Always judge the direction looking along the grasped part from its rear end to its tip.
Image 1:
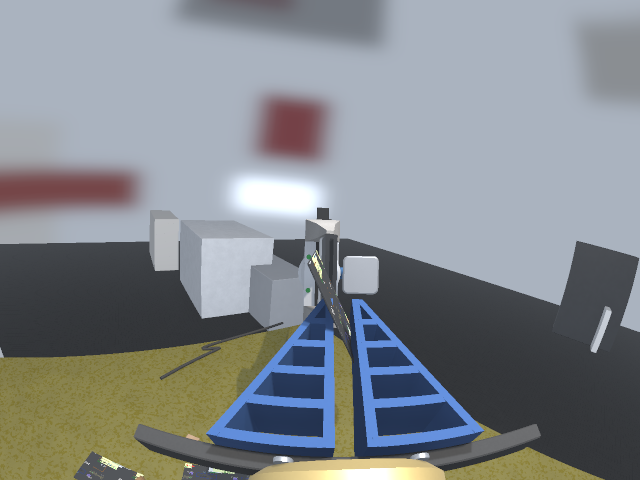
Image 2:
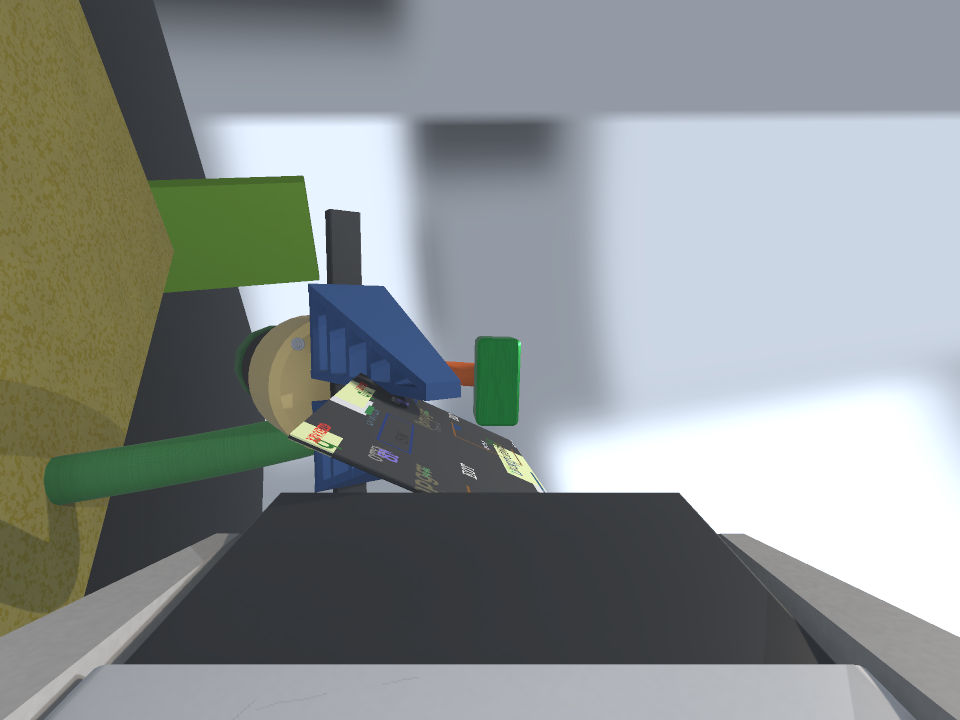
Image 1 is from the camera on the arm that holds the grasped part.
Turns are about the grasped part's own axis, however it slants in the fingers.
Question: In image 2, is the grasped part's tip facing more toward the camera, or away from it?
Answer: toward
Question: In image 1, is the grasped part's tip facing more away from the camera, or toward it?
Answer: away
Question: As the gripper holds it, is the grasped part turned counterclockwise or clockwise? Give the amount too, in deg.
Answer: counterclockwise, 26°
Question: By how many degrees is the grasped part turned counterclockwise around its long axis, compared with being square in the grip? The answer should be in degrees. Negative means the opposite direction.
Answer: 26
